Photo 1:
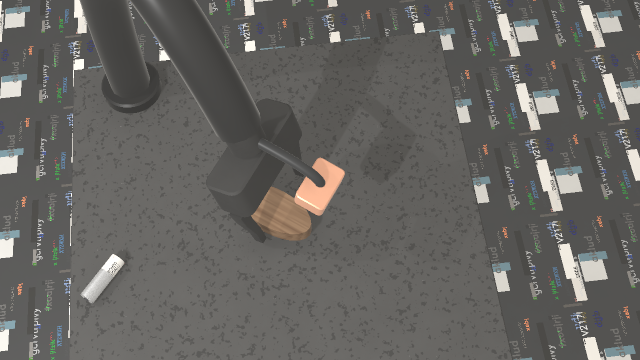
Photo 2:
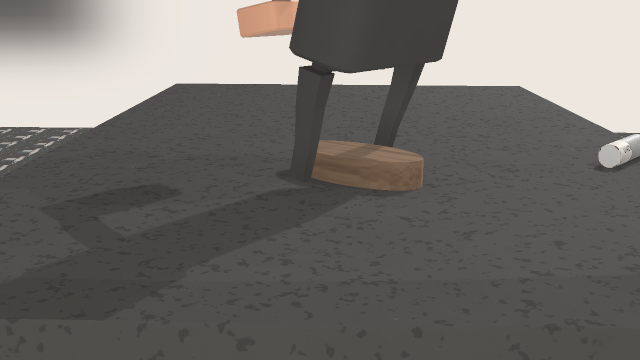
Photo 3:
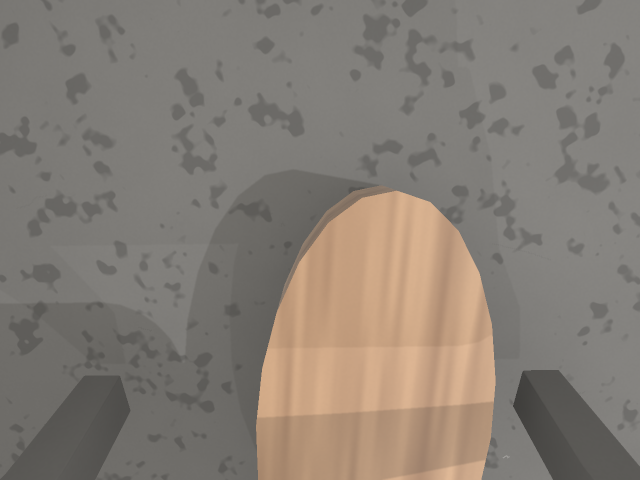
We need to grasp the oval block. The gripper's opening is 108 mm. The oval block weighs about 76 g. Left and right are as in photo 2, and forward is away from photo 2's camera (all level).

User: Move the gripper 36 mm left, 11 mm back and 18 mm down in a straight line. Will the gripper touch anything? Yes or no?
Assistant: Yes
